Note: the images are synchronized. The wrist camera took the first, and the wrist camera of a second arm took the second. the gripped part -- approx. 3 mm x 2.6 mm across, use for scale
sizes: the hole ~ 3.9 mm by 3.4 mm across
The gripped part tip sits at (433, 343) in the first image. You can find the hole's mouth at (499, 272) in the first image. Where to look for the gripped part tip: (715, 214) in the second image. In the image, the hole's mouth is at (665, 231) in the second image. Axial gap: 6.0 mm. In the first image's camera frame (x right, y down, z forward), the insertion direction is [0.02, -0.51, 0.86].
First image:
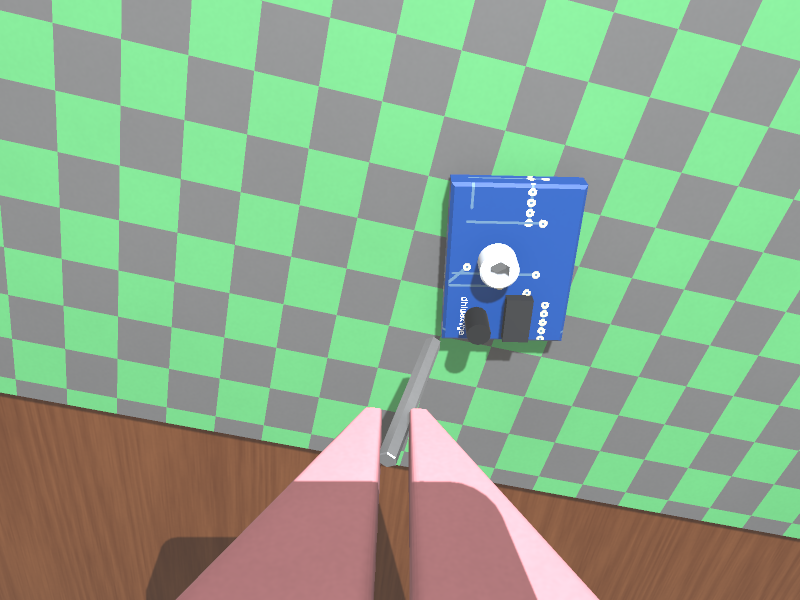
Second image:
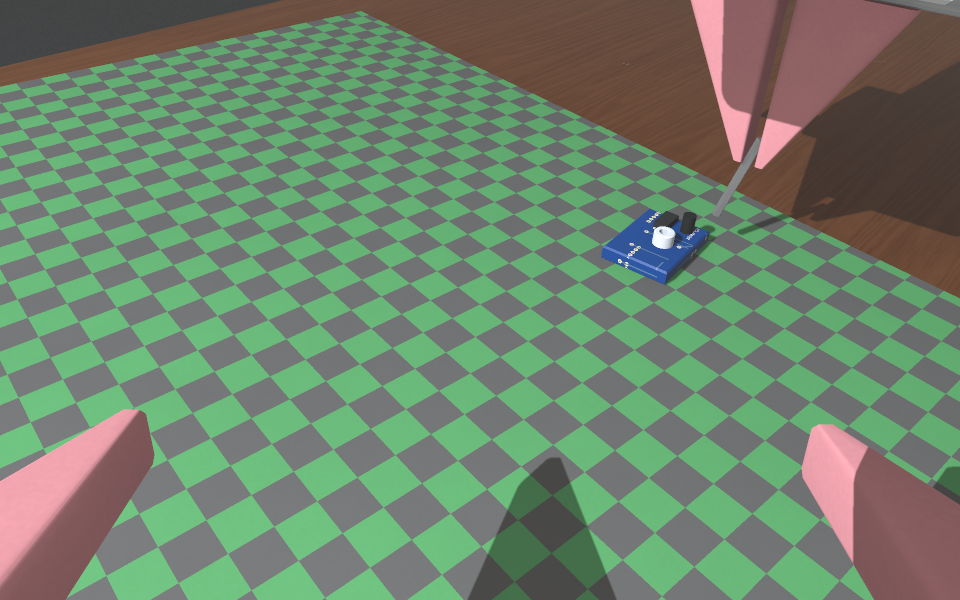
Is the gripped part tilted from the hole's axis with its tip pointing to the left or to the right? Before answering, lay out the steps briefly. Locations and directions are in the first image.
Tip at (433, 343)
30 mm back along its center line: (387, 457)
If it were straight, that would be at (439, 460)
The difference has a component of 50.8 px to the left
At about 6.99 px/mm, that's 50.8 / 6.99 = 7.3 mm
Its rear end leans asin(7.3 / 30) = 14° that way, so its tip points to the right
Answer: right
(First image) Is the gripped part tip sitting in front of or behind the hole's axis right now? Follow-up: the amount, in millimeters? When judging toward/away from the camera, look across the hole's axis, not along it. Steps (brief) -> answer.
The first image: tip at (433, 343), hole at (499, 272)
The second image: tip at (715, 214), hole at (665, 231)
Let g be the gap along the axis, d the offset away from the first image's camera, and s the offset to the right in the first image
s ≈ -13.6 mm
In the first image it looks 9.4 mm out along the axis: 0.48 g + 0.87 d + 0.11 s = 9.4
In the second image it looks 8.6 mm out along the axis: 0.85 g + 0.51 d + 0.09 s = 8.6
Solving: g = 6.0 mm, d = 9.2 mm
Answer: 9.2 mm behind
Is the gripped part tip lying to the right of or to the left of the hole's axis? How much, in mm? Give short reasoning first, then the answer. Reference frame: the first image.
Tip at (433, 343), hole at (499, 272)
Gap along the axis ≈ 6.0 mm
Pushed straight in, it lands at (432, 325)
Its miss has a component of 74.4 px to the left
Scale that way ≈ 5.45 px/mm
Offset = 74.4 / 5.45 = 13.7 mm
Answer: 13.7 mm left
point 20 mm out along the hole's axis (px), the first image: (515, 332)
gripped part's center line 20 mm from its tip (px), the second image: (744, 166)
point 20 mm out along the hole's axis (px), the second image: (676, 178)
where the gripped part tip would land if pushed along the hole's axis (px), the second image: (711, 229)
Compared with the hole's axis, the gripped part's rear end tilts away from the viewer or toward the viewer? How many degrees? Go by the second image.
4° toward
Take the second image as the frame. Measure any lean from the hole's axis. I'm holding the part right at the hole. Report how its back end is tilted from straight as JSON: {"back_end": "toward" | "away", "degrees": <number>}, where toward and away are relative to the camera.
{"back_end": "toward", "degrees": 4}
